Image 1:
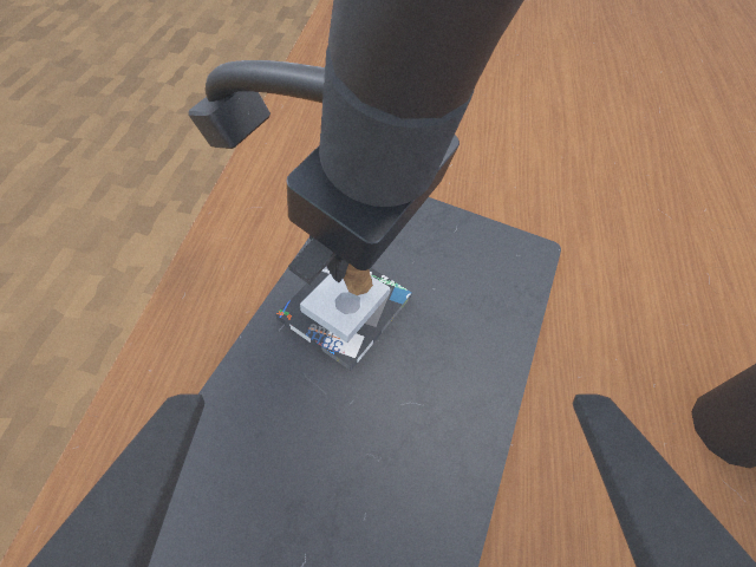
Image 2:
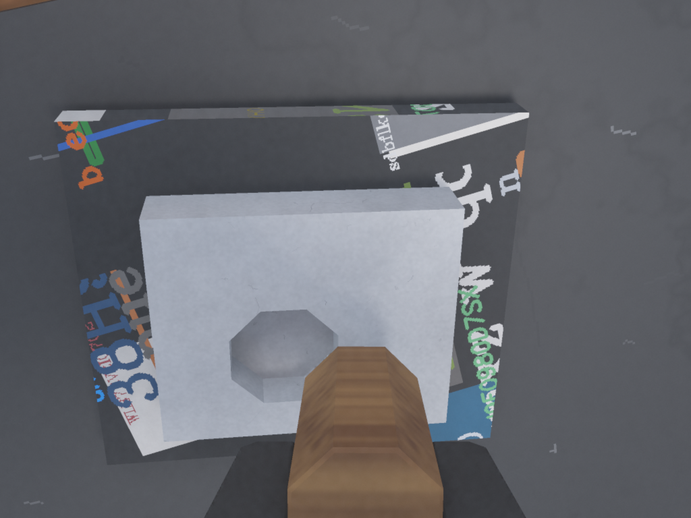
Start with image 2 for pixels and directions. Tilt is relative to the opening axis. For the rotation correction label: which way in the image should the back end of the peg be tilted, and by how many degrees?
Right, 6°

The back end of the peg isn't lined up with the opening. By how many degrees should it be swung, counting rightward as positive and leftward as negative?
+6°

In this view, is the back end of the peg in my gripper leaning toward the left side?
Yes

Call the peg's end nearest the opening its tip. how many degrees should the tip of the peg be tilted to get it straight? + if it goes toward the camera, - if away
+14°

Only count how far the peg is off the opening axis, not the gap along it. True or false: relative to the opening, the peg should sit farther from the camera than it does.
False

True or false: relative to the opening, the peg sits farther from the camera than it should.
True

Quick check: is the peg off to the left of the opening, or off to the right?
It's off to the right.
